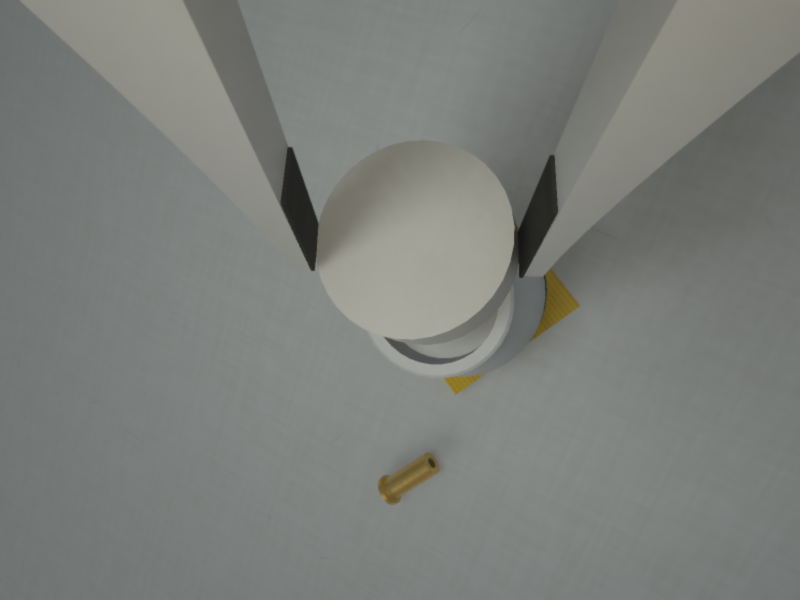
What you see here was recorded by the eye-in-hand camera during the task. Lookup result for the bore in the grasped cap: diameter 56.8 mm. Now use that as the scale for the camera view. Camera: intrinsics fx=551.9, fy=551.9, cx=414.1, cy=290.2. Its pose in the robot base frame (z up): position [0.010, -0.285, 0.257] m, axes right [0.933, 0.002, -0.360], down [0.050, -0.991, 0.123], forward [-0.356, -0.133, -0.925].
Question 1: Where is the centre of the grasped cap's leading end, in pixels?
[426, 252]
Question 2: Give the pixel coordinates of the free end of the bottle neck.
[433, 299]
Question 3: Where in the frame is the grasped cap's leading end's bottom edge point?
[420, 344]
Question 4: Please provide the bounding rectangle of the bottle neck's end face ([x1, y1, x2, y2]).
[361, 222, 510, 375]
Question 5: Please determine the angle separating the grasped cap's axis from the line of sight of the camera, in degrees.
20°
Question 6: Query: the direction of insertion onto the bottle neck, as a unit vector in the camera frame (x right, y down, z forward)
[0.26, -0.04, 0.96]
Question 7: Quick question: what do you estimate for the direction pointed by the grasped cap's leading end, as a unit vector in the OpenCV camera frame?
[0.26, 0.18, 0.95]
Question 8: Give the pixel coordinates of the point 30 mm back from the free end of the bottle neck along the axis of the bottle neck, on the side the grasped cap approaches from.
[410, 305]
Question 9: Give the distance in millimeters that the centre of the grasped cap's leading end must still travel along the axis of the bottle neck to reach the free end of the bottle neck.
Hard to tell from nearly end-on: about 0 to 12 mm. A look from the side would help.
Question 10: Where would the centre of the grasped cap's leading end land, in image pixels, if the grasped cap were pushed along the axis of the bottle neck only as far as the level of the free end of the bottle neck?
[431, 253]
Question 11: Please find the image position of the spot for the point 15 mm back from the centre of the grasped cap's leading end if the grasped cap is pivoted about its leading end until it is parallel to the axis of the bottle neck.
[414, 251]
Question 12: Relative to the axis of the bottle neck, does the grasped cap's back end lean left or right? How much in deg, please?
0°
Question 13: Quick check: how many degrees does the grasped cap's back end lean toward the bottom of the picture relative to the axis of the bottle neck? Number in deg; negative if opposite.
-13
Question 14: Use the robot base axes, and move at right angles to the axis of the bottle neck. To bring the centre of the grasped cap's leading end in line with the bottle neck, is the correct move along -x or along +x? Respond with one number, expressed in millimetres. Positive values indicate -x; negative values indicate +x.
-1.2
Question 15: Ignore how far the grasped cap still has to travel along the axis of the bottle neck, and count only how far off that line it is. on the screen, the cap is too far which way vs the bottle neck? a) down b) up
b
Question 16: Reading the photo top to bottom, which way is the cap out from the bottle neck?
Toward the top
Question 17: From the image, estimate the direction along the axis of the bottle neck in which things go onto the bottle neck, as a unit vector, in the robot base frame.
[-0.10, -0.09, -0.99]
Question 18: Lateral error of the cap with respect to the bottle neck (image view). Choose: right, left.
Left
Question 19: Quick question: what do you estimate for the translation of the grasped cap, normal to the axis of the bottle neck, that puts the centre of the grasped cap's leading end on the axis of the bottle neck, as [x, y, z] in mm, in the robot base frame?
[1.2, -15.8, 1.2]
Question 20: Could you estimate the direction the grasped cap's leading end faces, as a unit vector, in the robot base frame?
[-0.09, -0.30, -0.95]
